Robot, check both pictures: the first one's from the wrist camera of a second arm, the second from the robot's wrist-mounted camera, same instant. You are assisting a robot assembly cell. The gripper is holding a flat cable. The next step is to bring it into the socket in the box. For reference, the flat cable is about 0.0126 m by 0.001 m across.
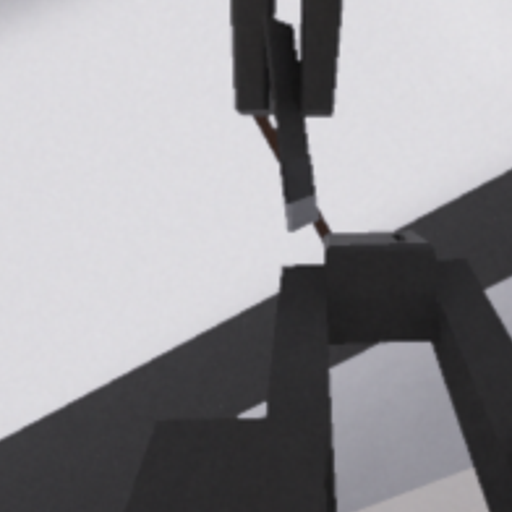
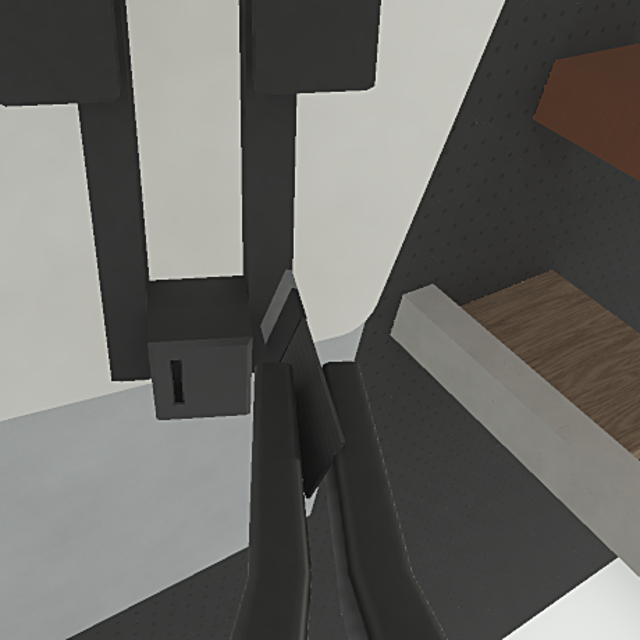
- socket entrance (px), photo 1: [399, 237]
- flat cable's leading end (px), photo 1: [304, 226]
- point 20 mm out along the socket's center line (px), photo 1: [393, 127]
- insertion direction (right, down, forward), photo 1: [0.04, 0.99, -0.10]
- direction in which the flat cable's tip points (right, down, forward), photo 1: [0.12, 0.99, -0.07]
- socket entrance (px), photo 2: [177, 383]
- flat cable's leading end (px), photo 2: [275, 298]
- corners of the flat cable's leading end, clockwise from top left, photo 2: [285, 269], [291, 270], [266, 326], [260, 325]
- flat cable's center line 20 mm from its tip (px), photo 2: [305, 403]
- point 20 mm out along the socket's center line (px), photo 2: [180, 483]
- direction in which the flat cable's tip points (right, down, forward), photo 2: [-0.15, -0.64, 0.75]
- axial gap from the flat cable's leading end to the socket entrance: 4.8 mm
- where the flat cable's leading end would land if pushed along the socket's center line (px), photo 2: [272, 276]
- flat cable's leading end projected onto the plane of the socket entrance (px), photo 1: [305, 259]
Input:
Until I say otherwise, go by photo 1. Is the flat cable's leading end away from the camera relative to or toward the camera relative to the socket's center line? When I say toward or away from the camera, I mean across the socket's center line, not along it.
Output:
toward
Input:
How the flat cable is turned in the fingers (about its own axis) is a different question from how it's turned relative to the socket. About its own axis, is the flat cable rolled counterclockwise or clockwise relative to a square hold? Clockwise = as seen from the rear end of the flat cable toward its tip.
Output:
clockwise
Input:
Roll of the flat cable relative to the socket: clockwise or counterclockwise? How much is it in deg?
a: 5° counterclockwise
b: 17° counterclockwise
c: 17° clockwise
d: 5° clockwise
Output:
c
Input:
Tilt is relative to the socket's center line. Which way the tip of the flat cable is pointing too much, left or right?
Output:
It points too much to the right.
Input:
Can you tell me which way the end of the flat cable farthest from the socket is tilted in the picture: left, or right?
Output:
Left
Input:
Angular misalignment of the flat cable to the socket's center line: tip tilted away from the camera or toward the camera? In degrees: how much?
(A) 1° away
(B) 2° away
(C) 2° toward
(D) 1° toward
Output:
B
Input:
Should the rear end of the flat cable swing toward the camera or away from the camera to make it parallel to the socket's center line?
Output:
away
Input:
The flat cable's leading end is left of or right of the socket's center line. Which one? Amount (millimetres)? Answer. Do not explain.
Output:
left, 15.3 mm
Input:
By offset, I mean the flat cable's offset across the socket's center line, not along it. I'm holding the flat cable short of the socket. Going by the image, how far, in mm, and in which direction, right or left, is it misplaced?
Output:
15.3 mm, left
